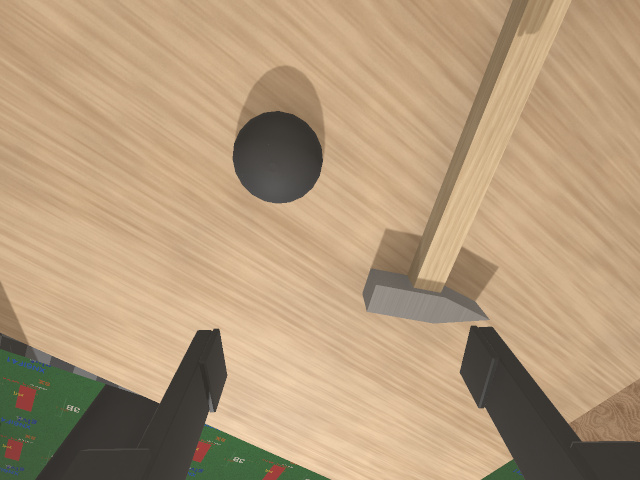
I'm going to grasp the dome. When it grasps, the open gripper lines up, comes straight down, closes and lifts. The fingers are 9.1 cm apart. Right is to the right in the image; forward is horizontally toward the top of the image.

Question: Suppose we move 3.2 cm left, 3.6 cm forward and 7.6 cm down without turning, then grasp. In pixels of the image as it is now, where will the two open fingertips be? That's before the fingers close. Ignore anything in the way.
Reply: (194, 200) and (359, 199)

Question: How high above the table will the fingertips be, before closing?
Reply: 1.7 cm

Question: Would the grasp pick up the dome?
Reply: No

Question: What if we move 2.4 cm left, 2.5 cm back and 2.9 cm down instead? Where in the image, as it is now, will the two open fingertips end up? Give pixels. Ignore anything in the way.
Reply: (196, 347) and (380, 345)

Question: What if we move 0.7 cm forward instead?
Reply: (221, 337) and (468, 334)
